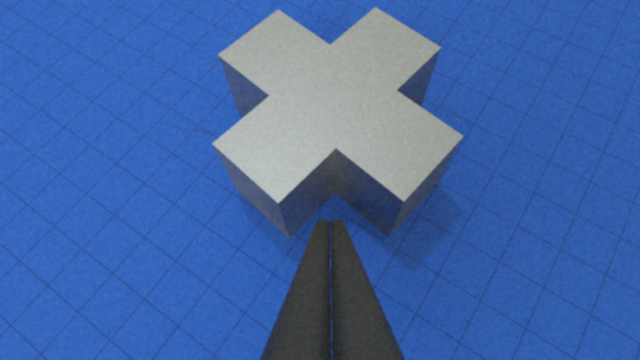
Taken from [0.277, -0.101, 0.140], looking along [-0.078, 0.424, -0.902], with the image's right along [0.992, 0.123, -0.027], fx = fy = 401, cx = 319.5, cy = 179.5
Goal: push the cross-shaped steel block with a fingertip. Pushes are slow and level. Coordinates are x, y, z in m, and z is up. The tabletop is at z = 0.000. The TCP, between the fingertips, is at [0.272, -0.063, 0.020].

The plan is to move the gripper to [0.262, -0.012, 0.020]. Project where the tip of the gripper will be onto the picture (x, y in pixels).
[318, 99]

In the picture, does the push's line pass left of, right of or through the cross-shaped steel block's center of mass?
Left of it

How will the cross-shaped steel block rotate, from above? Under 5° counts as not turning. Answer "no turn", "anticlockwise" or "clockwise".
clockwise

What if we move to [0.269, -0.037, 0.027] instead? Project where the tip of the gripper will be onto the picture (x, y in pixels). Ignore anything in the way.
[328, 150]

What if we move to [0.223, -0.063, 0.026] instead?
[170, 211]
